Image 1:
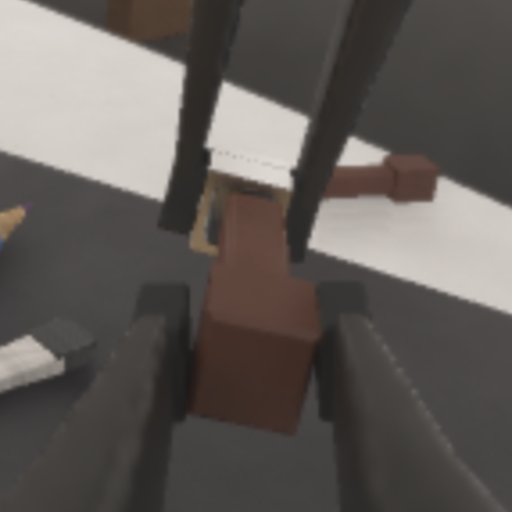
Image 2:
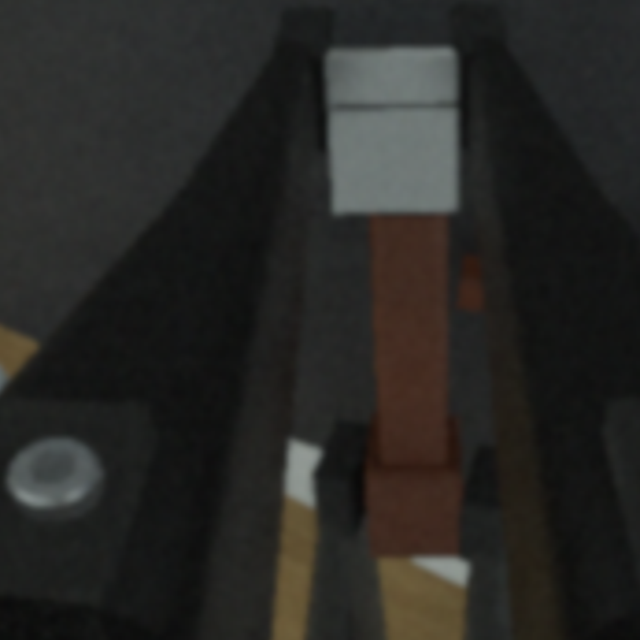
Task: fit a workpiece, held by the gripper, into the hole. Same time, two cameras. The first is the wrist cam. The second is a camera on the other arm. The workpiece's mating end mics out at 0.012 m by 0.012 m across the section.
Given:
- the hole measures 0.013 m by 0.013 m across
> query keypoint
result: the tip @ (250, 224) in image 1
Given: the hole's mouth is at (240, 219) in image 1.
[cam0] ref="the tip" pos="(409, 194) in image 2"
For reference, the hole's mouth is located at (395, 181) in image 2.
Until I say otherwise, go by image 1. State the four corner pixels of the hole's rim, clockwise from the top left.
(218, 183), (278, 198), (262, 255), (203, 240)
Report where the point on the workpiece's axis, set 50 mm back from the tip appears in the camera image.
(251, 310)
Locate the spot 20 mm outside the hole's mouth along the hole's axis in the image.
(240, 248)
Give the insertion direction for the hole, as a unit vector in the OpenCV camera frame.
[-0.01, -0.34, 0.94]
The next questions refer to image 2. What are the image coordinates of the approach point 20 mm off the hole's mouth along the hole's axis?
(398, 286)
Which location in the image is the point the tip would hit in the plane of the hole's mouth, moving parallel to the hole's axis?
(409, 181)
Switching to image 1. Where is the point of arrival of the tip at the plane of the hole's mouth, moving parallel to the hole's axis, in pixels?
(250, 221)
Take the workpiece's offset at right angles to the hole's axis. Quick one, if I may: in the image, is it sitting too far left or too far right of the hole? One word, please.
right
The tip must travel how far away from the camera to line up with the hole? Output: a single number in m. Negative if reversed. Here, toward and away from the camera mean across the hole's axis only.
-0.0003
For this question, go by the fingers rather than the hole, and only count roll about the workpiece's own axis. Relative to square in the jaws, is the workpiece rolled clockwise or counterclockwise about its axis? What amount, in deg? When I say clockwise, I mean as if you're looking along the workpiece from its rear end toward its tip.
clockwise, 14 deg
